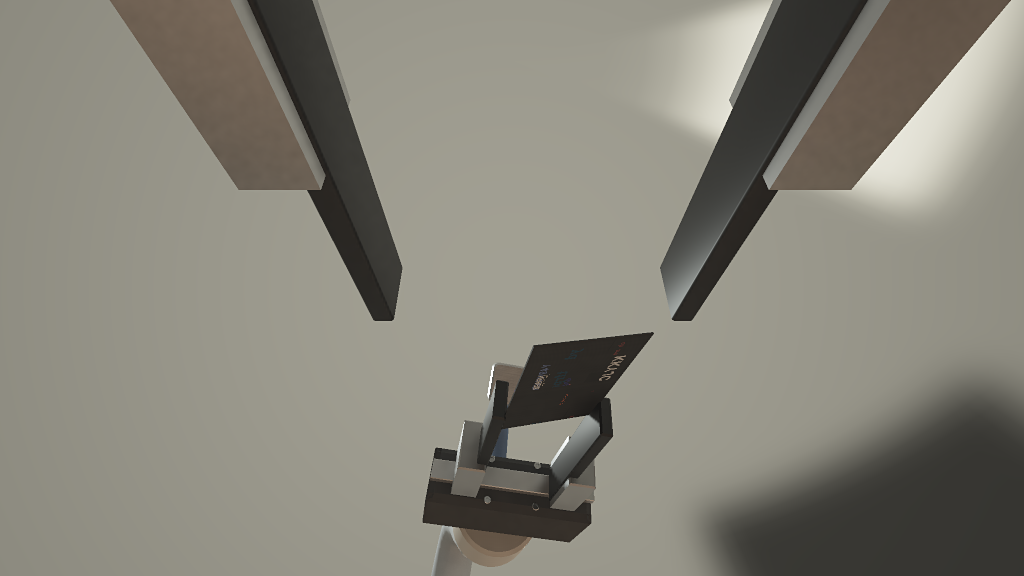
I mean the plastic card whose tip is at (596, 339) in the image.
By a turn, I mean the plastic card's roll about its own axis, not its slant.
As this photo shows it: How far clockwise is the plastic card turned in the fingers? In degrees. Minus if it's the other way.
-18.1
